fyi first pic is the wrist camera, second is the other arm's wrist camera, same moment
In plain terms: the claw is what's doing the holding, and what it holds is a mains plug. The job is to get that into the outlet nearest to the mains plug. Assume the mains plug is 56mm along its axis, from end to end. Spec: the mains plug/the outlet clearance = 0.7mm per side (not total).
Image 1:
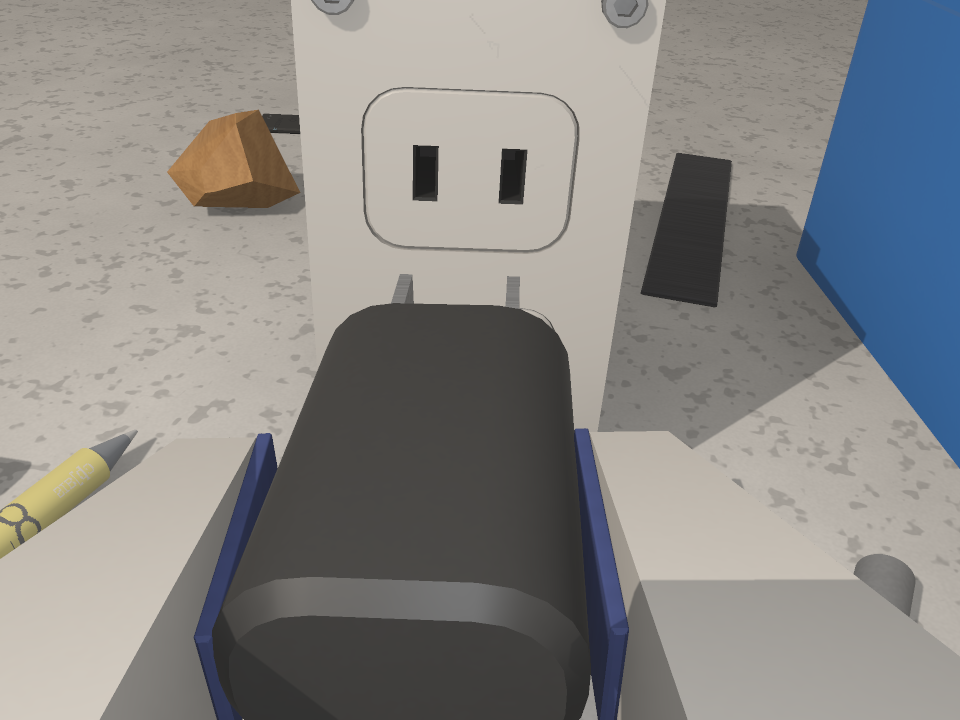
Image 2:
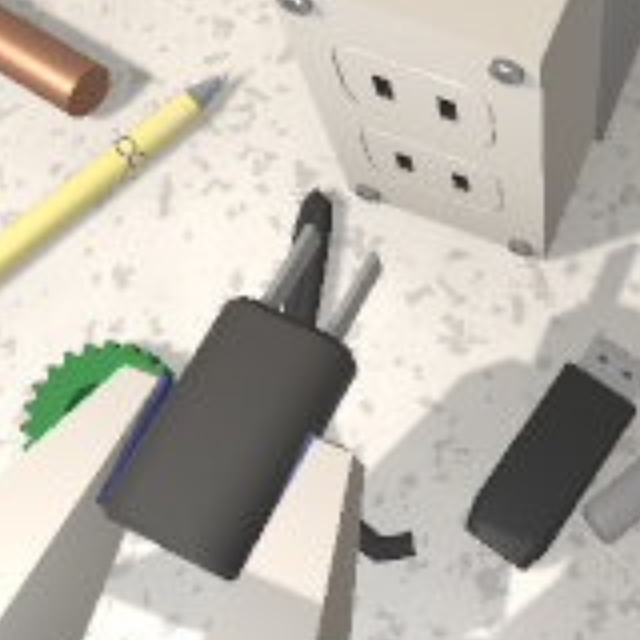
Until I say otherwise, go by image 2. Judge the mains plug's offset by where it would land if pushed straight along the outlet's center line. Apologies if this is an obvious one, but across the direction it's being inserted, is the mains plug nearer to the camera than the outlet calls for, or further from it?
further

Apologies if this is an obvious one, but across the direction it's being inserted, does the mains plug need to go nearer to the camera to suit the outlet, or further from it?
nearer

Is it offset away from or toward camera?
Away

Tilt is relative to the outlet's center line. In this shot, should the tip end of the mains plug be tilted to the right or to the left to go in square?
It should be tilted to the left.

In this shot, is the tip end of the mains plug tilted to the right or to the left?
It's tilted to the right.

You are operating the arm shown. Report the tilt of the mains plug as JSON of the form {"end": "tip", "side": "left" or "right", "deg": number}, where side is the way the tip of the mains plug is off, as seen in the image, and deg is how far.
{"end": "tip", "side": "right", "deg": 5}

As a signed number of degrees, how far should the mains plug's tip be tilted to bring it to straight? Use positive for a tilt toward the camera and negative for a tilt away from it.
+2°

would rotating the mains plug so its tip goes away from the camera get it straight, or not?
no
